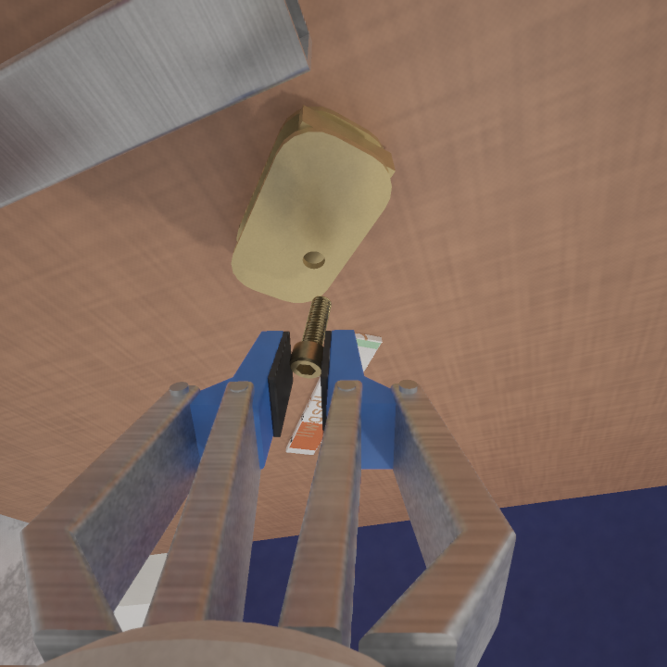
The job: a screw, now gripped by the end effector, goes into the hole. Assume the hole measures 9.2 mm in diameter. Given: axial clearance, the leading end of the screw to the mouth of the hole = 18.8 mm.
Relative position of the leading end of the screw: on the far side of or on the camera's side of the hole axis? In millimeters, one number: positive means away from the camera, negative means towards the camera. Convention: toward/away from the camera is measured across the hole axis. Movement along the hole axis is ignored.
5.5

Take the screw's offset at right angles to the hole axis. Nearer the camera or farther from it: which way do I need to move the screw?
Nearer the camera.

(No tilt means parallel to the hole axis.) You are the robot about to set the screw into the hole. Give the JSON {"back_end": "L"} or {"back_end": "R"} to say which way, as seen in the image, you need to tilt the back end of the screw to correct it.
{"back_end": "R"}

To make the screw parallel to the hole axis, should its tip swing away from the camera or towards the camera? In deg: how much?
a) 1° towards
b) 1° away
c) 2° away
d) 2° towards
c

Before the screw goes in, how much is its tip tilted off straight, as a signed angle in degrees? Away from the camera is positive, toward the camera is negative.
-2°
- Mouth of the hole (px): (313, 260)
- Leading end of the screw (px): (321, 302)
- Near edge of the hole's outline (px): (313, 251)
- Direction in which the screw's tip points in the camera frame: [0.15, -0.77, 0.61]
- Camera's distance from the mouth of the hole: 17.1 cm
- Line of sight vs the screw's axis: 48°
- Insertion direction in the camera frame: [-0.02, -0.76, 0.65]
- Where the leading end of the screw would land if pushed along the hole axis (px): (321, 270)
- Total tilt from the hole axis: 10°
